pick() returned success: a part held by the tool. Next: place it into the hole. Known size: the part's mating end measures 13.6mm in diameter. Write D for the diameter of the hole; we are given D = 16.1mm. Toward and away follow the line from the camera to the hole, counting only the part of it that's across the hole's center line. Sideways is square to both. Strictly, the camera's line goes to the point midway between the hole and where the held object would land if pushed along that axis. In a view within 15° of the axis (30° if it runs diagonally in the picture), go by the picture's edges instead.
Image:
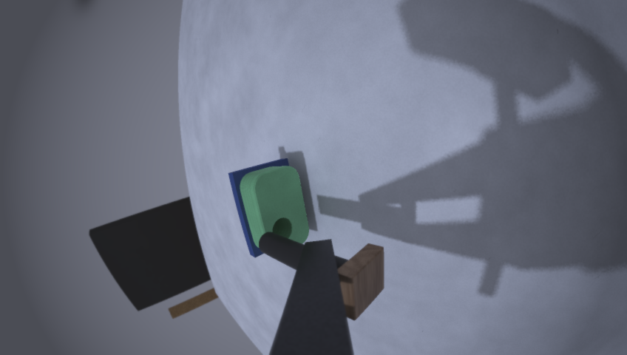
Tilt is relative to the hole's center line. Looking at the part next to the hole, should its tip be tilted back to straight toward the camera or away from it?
Its tip should be tilted back away from the camera.
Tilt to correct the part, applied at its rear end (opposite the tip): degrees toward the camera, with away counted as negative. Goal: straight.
2.3°
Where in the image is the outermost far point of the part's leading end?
(276, 245)
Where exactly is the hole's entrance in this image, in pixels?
(282, 229)
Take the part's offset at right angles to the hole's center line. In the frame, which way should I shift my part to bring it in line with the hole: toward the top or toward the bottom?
top
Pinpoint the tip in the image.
(268, 242)
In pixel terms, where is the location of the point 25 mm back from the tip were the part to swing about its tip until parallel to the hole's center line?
(294, 254)
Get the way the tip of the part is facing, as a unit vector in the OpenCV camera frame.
[-0.71, -0.05, 0.70]
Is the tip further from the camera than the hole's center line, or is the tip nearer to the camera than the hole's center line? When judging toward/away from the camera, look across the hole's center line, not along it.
nearer
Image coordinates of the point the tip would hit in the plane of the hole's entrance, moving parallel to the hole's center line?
(262, 240)
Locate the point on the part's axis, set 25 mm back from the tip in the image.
(296, 255)
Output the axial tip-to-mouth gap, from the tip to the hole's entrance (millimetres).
6.5
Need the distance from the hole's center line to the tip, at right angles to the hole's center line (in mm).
16.0
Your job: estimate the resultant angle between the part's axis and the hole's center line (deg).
2.4
